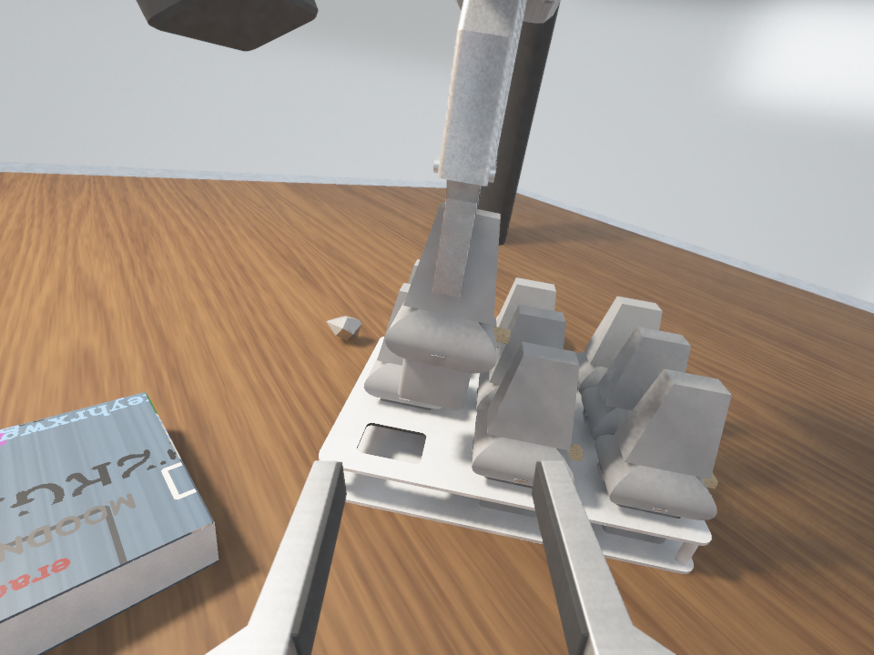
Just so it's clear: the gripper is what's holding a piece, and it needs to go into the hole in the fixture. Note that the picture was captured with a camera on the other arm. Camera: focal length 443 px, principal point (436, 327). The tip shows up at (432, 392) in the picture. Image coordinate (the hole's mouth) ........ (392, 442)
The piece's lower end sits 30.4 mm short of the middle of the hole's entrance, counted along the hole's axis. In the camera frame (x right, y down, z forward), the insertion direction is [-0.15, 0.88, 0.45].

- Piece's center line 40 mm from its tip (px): (449, 308)
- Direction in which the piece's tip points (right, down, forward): [-0.18, 0.89, 0.42]
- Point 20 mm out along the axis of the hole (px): (397, 407)
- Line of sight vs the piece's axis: 57 degrees
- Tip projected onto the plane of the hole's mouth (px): (423, 445)
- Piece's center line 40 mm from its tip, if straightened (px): (446, 309)

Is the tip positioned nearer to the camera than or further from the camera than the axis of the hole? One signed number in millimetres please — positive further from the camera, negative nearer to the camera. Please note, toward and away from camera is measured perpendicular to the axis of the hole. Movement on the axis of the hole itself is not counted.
0.7

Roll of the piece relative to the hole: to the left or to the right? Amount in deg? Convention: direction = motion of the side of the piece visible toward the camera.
0 degrees

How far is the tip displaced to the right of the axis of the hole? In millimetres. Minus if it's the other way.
14.2

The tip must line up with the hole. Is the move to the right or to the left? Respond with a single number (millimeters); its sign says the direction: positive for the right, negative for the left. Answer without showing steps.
-14.2

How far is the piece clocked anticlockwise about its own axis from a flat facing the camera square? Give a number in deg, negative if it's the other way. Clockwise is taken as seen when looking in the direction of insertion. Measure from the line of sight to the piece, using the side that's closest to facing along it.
-1

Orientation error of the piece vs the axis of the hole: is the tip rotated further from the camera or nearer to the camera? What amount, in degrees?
Nearer, 1 degree
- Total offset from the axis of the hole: 14.2 mm
